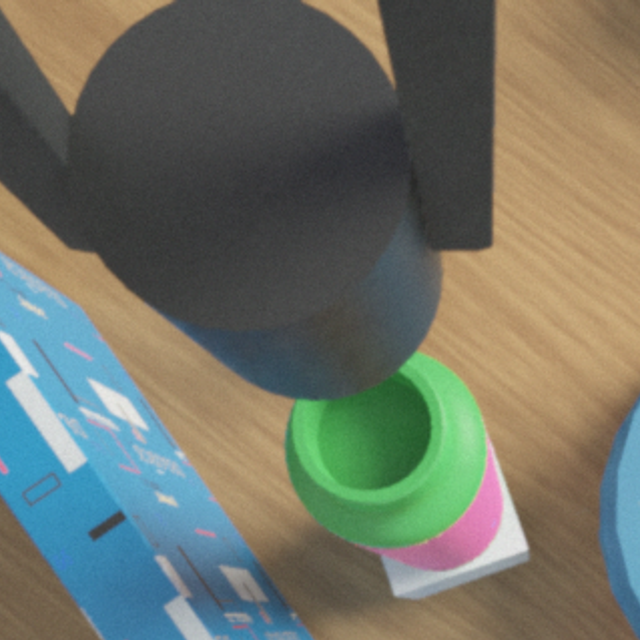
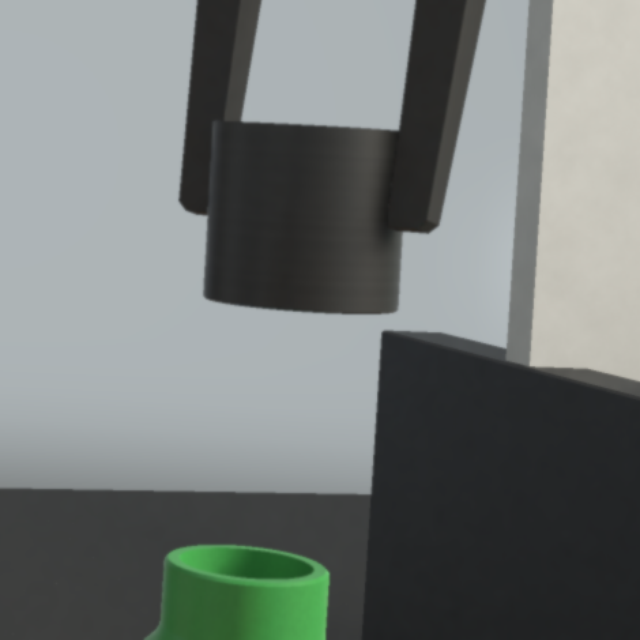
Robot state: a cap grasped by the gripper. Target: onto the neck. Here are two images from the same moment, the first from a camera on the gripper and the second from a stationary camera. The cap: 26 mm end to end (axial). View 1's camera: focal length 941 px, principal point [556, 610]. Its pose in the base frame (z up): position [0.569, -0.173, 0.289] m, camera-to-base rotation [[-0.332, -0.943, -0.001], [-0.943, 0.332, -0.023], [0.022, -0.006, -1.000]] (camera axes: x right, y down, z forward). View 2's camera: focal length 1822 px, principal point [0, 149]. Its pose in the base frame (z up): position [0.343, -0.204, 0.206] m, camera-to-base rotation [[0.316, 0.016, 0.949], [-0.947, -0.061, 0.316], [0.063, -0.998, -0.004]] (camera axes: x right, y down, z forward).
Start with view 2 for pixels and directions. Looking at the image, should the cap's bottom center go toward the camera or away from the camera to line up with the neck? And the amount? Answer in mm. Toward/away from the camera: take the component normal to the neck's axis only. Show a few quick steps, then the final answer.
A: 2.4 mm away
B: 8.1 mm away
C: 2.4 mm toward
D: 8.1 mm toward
View 2: bottom at [299, 304], neck at [246, 563]
View 1: bottom at [314, 273], neck at [367, 426]
Let g be the gap along the axis, d the offset away from view 2's camera, and s the offset to the right in view 2
s ≈ 5.3 mm
In view 2 it looks 38.0 mm out along the axis: 0.98 g + 0.21 d = 38.0
In view 1 it looks 16.1 mm out along the axis: 0.26 g + 0.94 d - 0.21 s = 16.1
Solving: g = 37.0 mm, d = 8.1 mm
=> D
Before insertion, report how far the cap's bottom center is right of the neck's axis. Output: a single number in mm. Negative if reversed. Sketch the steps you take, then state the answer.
Bottom at [299, 304], neck at [246, 563]
Gap along the axis ≈ 37.1 mm
Pushed straight on, it lands at [283, 554]
Its miss has a component of 36.6 px right
Scale that way ≈ 6.95 px/mm
Offset = 36.6 / 6.95 = 5.3 mm
=> 5.3
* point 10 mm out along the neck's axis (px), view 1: [355, 412]
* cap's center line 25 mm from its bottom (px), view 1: [244, 167]
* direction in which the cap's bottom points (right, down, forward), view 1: [-0.02, 0.00, 1.00]
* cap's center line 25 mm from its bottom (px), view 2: [309, 135]
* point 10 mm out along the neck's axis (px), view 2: [250, 493]
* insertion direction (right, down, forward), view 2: [-0.06, 1.00, 0.00]
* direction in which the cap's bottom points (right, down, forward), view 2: [-0.06, 1.00, 0.01]
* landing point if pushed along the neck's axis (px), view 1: [372, 363]
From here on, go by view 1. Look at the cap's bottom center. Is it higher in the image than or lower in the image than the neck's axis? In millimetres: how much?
higher, 9.6 mm
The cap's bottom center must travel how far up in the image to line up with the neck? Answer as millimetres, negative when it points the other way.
-9.6
